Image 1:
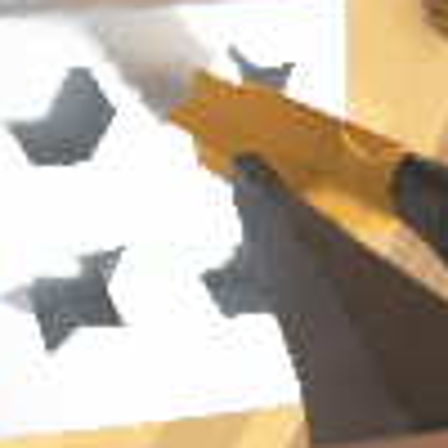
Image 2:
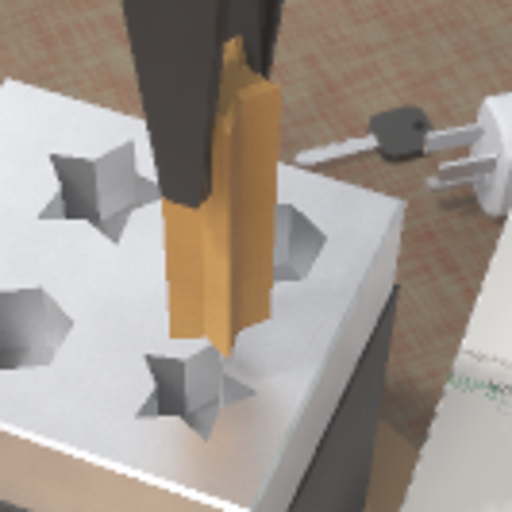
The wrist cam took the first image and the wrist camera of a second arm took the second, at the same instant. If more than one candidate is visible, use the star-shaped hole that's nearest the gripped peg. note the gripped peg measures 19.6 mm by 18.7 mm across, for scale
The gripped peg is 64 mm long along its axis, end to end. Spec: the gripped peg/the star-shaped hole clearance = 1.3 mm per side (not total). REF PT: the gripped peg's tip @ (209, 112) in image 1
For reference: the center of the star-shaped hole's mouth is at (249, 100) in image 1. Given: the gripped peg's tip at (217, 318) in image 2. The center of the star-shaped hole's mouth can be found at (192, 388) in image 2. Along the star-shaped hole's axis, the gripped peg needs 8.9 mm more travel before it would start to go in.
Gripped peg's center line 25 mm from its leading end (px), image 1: (258, 138)
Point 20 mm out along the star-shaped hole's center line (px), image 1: (281, 123)
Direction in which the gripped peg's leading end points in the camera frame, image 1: [-0.14, -0.20, 0.97]
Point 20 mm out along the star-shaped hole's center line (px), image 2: (191, 321)
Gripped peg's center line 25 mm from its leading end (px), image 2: (216, 236)
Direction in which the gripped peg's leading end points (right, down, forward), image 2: [0.02, 0.38, 0.92]
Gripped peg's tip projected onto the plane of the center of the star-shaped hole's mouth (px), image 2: (216, 347)
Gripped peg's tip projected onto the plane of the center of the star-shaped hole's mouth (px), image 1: (198, 103)
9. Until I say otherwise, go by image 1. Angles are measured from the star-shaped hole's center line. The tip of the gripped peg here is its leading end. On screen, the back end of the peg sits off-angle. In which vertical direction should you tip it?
Down
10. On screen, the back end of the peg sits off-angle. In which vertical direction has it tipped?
Up
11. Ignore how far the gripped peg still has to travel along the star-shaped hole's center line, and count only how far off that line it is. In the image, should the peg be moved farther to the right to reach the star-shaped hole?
Yes
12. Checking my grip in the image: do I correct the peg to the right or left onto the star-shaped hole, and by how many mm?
Right, 11.0 mm
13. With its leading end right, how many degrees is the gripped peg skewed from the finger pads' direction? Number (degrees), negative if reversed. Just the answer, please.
-8
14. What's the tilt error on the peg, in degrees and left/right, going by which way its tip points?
5° left
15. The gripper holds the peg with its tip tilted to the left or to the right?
The tip is tilted to the left.
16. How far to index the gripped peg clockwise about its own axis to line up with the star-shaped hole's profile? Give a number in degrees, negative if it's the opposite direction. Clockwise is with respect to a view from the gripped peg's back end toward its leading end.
0
